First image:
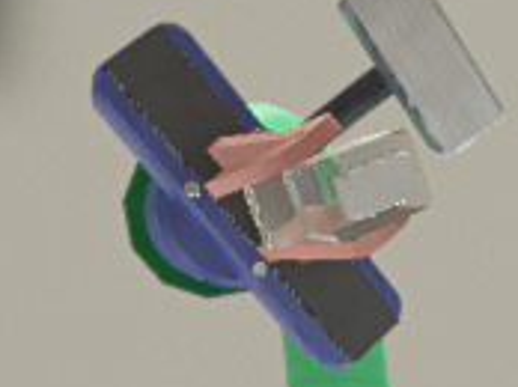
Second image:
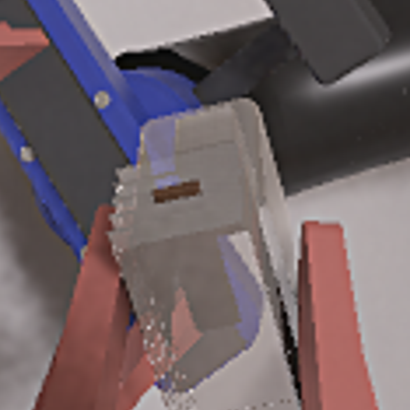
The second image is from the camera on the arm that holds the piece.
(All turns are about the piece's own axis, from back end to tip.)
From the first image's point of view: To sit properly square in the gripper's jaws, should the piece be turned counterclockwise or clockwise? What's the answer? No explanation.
counterclockwise

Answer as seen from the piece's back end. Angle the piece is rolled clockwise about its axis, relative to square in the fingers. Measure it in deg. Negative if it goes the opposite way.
-18
